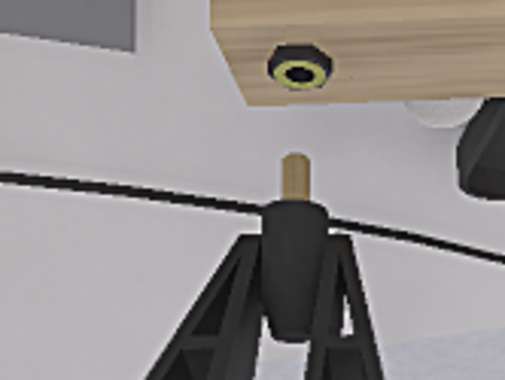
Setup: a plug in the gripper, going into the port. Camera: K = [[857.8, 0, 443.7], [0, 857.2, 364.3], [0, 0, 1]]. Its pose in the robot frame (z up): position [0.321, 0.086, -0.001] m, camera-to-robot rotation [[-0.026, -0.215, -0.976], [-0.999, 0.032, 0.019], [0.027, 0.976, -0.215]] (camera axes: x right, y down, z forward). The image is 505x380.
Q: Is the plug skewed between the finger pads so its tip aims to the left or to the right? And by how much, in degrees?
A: 1 deg left
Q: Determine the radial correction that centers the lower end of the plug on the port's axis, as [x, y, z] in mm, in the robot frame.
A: [-3.5, 0.1, 0.0]
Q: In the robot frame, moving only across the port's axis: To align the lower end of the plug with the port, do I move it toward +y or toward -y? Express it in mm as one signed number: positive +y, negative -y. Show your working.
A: Move to the right ≈ 0.6 mm, along [-0.19, -0.98, 0.00]
Move further from the camera ≈ 3.5 mm, along [-0.98, 0.19, 0.00]
y: 0.6 × -0.98 + 3.5 × 0.19 = 0.1 mm
Final answer: 0.1
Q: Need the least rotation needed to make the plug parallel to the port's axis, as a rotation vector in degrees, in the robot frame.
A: [0, 0, 0]
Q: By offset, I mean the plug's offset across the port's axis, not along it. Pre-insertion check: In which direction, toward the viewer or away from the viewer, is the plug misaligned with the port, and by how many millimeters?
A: Toward the viewer, 3.5 mm
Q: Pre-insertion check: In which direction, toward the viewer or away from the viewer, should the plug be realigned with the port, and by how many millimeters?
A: Away from the viewer, 3.5 mm
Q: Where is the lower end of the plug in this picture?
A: (296, 157)
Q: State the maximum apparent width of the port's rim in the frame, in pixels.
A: 31
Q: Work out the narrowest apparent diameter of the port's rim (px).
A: 16
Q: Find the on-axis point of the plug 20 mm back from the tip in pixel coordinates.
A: (294, 258)
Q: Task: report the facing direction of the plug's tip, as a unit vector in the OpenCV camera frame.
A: [-0.03, -0.98, 0.22]
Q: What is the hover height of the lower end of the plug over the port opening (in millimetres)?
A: 19.4
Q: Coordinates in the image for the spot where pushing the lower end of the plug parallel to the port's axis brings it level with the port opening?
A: (297, 65)
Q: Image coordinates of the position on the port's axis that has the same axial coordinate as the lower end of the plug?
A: (299, 165)
